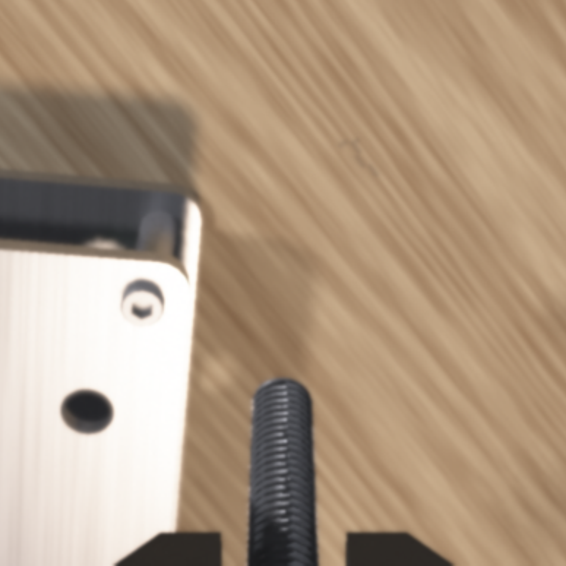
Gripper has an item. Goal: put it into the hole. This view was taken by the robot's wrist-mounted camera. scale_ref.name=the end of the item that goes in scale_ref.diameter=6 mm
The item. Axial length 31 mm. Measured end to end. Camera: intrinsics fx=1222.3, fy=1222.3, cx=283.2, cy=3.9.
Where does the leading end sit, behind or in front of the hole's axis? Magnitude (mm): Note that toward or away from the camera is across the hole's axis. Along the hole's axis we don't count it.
in front, 28 mm
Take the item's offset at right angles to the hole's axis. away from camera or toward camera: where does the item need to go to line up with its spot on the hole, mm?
away from camera, 28 mm
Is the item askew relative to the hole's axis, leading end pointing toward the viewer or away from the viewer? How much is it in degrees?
toward, 1°
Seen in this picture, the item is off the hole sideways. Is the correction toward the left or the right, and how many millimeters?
Toward the left, 21 mm
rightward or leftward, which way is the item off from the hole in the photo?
rightward
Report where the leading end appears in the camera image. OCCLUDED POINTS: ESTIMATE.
(282, 400)
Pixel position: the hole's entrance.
(87, 411)
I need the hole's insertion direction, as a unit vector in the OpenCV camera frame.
[0.00, -0.32, 0.95]
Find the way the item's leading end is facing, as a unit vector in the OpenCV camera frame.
[0.00, -0.34, 0.94]
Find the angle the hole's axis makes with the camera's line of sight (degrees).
38°
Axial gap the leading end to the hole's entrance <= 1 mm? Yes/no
no
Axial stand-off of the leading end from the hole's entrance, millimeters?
31 mm
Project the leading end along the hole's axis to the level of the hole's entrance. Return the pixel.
(283, 242)
